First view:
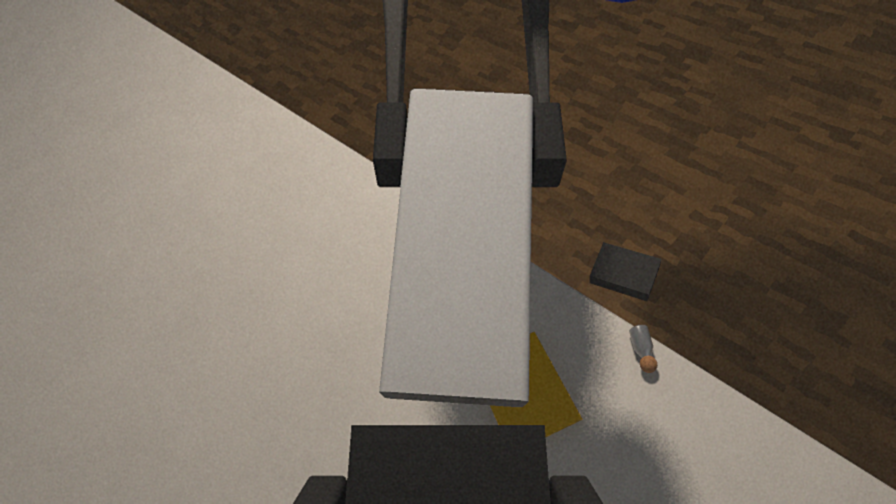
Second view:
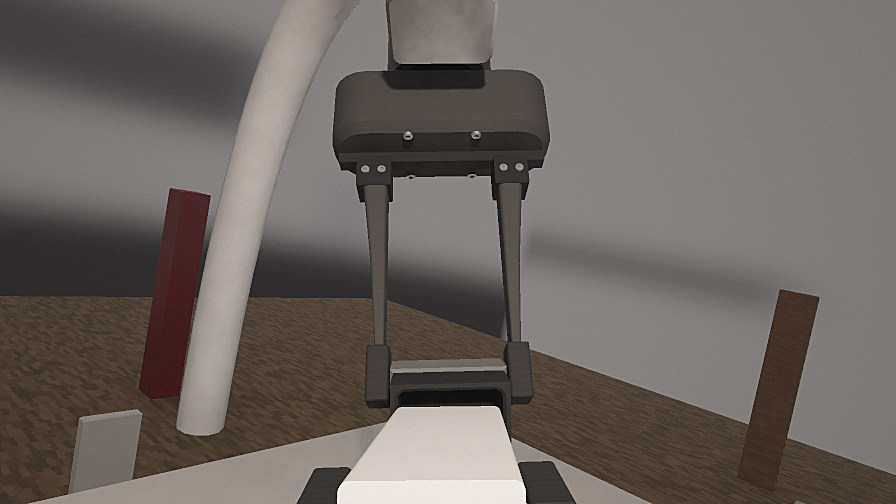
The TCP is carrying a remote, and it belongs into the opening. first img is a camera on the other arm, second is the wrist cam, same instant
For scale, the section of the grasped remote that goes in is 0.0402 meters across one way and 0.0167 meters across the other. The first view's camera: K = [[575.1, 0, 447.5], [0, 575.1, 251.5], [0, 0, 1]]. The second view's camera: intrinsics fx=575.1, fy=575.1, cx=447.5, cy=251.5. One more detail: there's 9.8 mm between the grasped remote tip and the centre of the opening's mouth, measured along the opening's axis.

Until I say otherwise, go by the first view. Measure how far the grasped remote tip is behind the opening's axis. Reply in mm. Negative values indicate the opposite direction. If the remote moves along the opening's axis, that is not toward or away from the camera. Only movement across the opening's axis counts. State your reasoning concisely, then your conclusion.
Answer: The first view: tip at (453, 399), opening at (447, 434)
The second view: tip at (447, 429), opening at (450, 414)
Let g be the gap along the axis, d the offset away from the first view's camera, and s the offset to the right in the first view
s ≈ 1.5 mm
In the first view it looks 9.1 mm out along the axis: 0.98 g - 0.18 d = 9.1
In the second view it looks 5.3 mm out along the axis: 0.29 g + 0.95 d - 0.1 s = 5.3
Solving: g = 9.8 mm, d = 2.7 mm
So: 2.7
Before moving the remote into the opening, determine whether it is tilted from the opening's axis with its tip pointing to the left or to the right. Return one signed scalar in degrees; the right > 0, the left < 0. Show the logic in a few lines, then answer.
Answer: Tip at (453, 399)
50 mm back along its center line: (463, 233)
If it were straight, that would be at (452, 241)
The difference has a component of 10.3 px to the right
At about 3.19 px/mm, that's 10.3 / 3.19 = 3.2 mm
Its tail end leans asin(3.2 / 50) = 4° that way, so its tip points to the left
So: -4
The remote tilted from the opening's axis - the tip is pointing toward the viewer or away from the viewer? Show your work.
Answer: Tip at (453, 399)
50 mm back along its center line: (463, 233)
If it were straight, that would be at (452, 241)
The difference has a component of 9.4 px toward the viewer
At about 1.56 px/mm, that's 9.4 / 1.56 = 6.0 mm
Its tail end leans asin(6.0 / 50) = 7° that way, so its tip points away from the viewer
So: Away
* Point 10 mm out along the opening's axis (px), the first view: (447, 396)
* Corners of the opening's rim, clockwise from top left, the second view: (397, 392), (503, 389), (503, 435), (398, 438)
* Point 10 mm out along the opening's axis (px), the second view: (451, 422)
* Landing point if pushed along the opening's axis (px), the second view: (447, 421)
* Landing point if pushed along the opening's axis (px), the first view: (453, 436)
